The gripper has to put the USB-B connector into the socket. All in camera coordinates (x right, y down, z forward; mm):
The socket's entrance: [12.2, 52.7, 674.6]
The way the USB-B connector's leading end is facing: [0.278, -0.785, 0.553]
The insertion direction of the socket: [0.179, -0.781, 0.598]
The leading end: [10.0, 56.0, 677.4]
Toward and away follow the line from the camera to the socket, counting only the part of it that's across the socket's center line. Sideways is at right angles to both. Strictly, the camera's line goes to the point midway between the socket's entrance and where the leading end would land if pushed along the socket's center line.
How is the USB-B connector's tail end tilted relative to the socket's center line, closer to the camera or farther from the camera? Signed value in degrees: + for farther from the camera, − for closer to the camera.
2.8
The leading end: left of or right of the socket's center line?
left
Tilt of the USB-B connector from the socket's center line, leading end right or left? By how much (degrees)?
right, 5.6°
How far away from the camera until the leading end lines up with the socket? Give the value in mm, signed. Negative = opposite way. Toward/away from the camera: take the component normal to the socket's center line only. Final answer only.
-4.5
